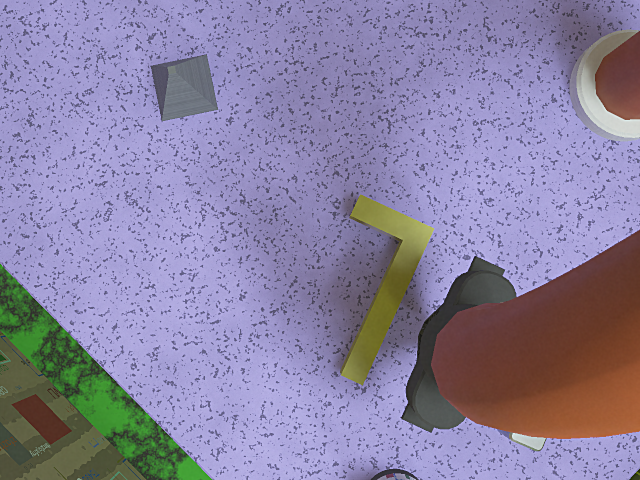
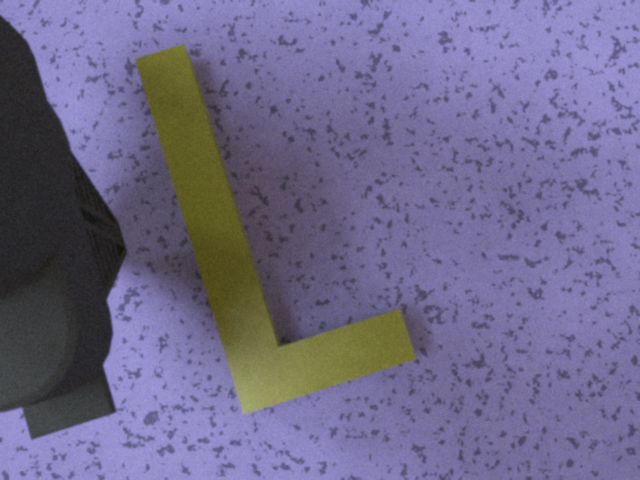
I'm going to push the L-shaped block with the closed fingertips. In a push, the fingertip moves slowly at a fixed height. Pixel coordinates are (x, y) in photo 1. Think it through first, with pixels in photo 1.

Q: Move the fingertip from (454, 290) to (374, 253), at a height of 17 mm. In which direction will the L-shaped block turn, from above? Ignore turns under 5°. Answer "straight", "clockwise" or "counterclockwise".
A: Center of mass: (384, 280)
Looking along the push, its line passes 16 mm right of the center of mass.
Pushing on the right turns it counterclockwise.
Answer: counterclockwise
